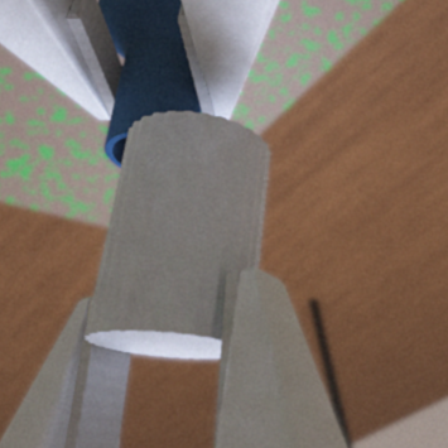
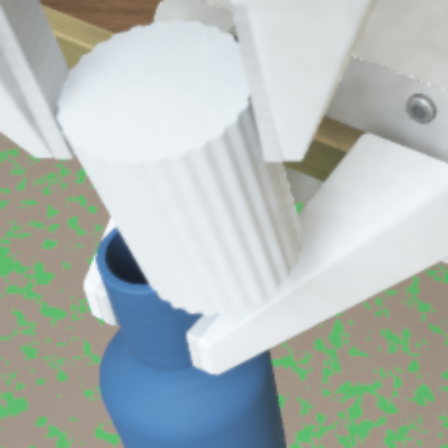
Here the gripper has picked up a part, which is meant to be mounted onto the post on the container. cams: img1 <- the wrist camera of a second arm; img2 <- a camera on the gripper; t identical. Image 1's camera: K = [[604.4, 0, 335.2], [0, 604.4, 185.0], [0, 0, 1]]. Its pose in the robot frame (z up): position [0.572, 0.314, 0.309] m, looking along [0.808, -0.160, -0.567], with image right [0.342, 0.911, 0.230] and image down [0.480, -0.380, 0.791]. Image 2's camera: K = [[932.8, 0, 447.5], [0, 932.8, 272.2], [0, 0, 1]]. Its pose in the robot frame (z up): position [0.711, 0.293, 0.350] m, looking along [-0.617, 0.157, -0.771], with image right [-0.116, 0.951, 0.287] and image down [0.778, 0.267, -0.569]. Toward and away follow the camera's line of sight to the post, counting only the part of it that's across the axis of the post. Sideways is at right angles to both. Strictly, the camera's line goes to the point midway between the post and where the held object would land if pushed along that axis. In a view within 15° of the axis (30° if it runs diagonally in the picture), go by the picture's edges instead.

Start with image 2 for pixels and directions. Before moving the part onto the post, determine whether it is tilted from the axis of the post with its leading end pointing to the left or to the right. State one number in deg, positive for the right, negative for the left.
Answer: +6.6

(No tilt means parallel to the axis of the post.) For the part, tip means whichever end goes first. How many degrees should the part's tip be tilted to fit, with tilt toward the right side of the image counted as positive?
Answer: -6.6°

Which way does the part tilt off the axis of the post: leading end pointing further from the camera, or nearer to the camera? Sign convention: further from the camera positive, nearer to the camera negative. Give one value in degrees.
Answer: +2.2

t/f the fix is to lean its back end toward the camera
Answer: false

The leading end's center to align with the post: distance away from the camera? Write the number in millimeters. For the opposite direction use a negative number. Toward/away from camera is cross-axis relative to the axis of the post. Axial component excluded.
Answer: +3.6

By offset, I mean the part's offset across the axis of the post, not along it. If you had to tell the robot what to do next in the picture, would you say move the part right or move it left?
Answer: I'd say move it left.
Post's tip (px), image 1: (149, 156)
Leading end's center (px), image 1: (200, 147)
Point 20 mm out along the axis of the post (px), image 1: (128, 275)
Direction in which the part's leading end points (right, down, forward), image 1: [0.05, -0.91, 0.41]
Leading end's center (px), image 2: (223, 247)
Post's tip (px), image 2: (149, 251)
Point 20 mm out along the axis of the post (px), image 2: (114, 141)
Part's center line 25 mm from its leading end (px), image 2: (168, 115)
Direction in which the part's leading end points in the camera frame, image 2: [0.04, 0.55, 0.83]
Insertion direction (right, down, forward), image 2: [-0.05, 0.62, 0.79]
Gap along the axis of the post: 1.4 mm
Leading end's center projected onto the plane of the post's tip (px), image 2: (225, 253)
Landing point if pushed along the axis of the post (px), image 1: (201, 139)
